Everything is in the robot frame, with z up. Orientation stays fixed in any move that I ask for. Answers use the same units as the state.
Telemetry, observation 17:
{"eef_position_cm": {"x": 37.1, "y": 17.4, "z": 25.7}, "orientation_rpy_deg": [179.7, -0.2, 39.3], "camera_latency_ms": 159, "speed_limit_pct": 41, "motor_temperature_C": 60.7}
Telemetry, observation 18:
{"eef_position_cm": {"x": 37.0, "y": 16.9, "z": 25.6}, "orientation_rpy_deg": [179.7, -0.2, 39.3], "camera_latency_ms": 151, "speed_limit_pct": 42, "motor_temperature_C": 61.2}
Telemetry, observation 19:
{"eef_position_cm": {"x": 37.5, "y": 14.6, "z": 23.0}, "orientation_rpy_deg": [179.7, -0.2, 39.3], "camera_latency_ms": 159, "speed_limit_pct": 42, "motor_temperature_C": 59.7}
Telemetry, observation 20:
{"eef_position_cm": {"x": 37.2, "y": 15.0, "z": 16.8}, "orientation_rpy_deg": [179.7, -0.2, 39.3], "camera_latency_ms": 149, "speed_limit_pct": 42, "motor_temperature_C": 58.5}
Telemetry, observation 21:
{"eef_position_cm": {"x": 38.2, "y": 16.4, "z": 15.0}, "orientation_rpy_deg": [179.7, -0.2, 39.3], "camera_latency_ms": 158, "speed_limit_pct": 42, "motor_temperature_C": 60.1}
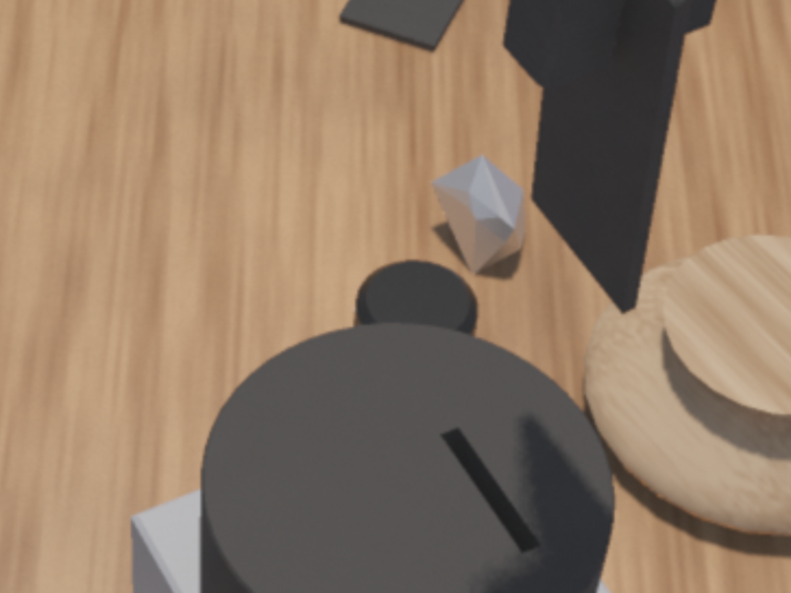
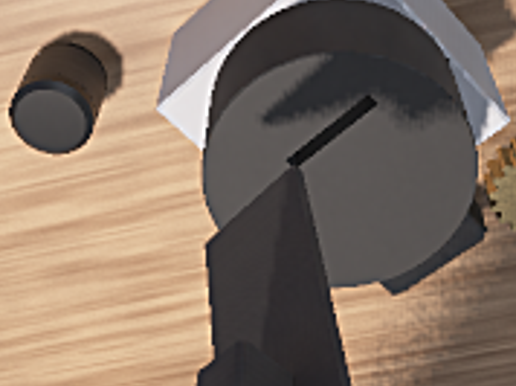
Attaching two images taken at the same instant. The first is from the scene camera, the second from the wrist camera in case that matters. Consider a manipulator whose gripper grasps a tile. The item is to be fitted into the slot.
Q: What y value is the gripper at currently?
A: 16.4

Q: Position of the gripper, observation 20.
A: {"x": 37.2, "y": 15.0, "z": 16.8}
